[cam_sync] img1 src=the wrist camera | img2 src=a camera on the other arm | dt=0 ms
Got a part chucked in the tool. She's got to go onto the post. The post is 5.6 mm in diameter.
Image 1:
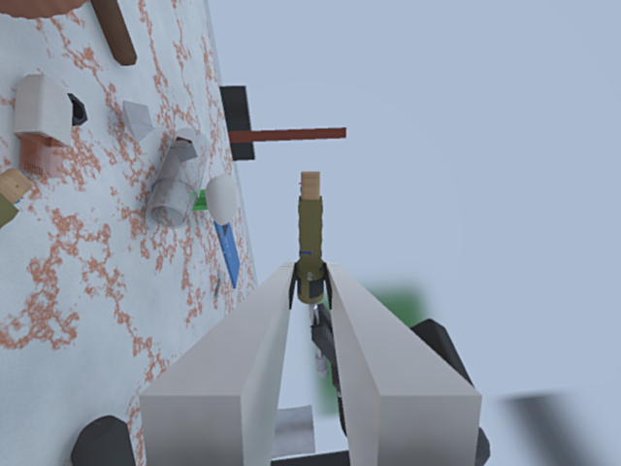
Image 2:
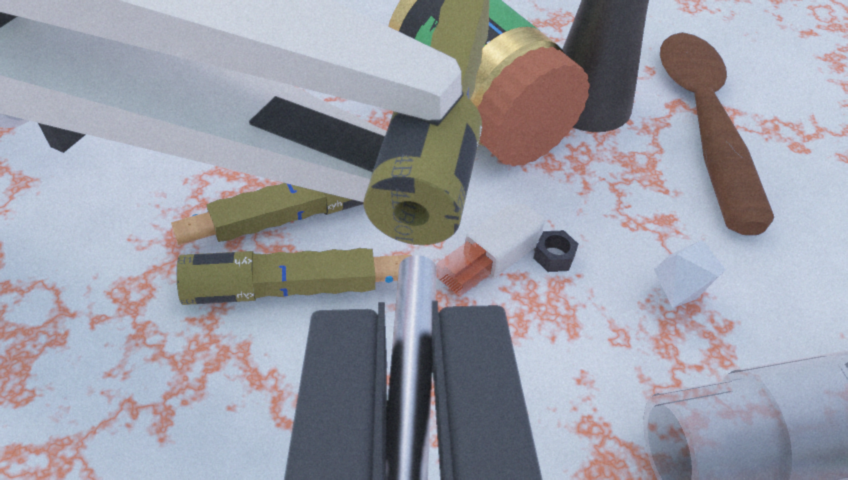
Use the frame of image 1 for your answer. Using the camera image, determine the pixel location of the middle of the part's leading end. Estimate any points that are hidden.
(310, 295)
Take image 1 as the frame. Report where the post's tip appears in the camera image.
(312, 305)
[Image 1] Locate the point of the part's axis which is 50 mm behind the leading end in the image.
(310, 217)
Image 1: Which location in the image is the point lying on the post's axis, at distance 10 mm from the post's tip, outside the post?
(310, 294)
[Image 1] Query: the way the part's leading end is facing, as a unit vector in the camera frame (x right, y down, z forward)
[0.00, 0.89, 0.46]
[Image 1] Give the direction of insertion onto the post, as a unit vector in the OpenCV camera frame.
[0.10, 0.80, 0.60]
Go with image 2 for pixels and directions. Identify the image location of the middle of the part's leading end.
(411, 213)
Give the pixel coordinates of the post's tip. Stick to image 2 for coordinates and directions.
(418, 264)
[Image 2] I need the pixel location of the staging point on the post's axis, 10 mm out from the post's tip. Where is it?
(420, 219)
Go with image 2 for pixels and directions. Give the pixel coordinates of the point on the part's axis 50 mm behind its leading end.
(463, 29)
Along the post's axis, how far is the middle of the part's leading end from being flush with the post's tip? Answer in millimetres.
11 mm
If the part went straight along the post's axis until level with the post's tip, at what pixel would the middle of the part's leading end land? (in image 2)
(407, 264)
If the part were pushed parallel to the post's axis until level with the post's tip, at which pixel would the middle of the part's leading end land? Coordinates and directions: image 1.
(312, 307)
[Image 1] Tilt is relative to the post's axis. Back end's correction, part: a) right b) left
b
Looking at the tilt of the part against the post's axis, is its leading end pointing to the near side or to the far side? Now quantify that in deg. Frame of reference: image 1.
near side, 8 deg
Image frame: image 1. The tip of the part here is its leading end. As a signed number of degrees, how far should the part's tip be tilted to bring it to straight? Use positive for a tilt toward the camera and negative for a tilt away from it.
-8°
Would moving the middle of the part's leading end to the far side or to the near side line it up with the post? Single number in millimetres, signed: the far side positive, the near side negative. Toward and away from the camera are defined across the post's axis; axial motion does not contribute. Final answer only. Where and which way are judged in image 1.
2
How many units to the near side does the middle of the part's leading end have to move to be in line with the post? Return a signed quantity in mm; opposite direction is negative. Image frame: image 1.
-2
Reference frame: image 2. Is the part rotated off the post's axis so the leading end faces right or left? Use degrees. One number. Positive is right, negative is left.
-9
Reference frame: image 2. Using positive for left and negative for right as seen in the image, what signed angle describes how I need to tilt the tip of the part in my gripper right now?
-9°
